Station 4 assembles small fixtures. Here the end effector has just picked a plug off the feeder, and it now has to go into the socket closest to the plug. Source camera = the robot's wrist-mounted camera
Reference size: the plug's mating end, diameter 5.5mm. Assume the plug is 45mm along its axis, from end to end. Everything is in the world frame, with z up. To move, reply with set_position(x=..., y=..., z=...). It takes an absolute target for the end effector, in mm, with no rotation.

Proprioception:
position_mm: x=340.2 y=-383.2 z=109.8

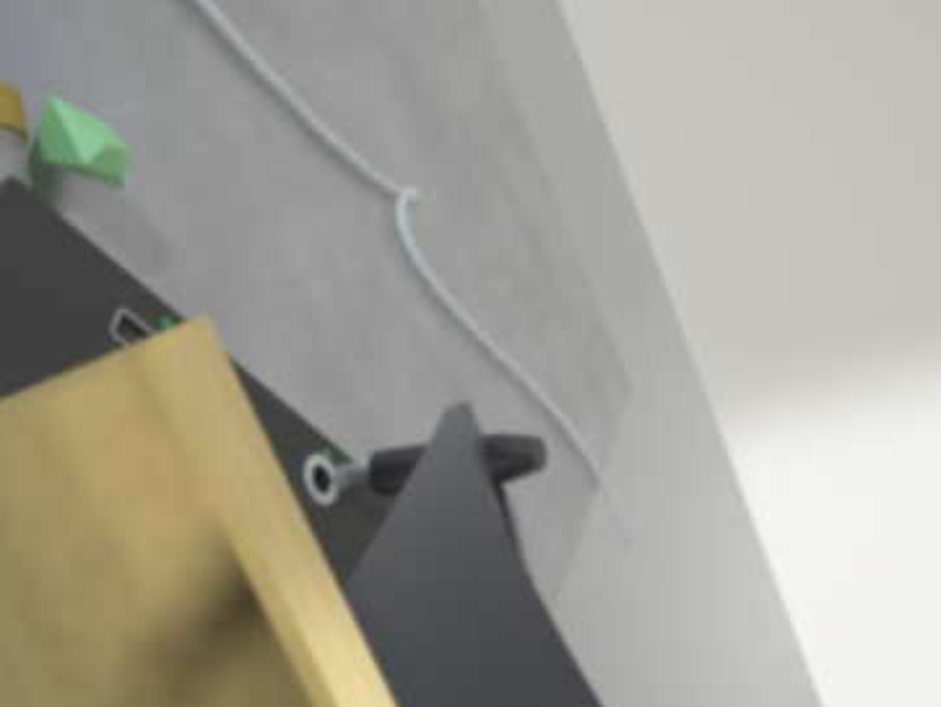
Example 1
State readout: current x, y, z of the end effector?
x=340.2 y=-383.2 z=109.8

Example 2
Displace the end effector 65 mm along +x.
set_position(x=405.2, y=-383.2, z=109.8)

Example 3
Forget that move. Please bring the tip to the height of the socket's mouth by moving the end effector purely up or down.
set_position(x=340.2, y=-383.2, z=108.1)
